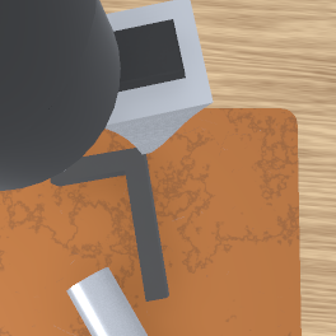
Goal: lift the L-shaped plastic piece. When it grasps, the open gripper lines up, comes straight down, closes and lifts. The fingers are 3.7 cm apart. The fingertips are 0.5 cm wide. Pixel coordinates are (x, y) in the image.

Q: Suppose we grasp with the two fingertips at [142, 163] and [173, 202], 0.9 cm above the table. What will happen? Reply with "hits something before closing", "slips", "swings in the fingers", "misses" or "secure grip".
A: hits something before closing
